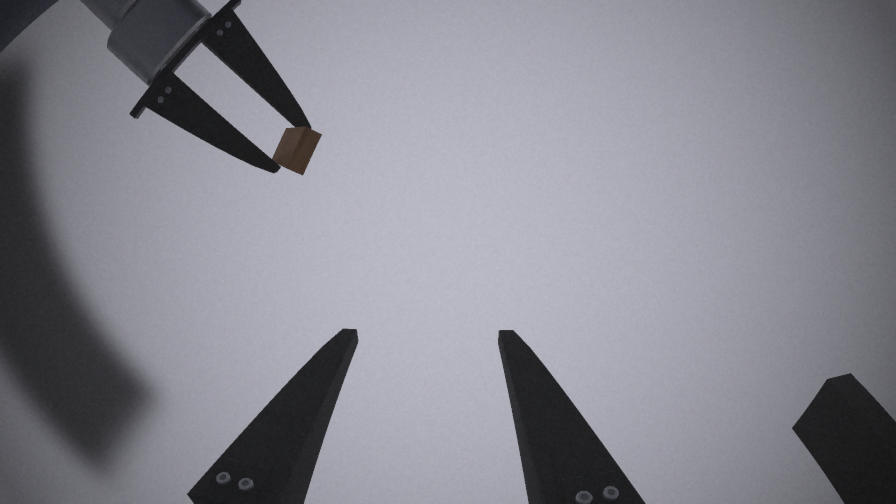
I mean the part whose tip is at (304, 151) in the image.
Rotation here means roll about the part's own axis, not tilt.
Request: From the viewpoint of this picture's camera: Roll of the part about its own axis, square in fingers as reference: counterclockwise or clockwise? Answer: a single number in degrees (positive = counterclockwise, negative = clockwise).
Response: 15.9
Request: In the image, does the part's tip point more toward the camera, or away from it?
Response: toward
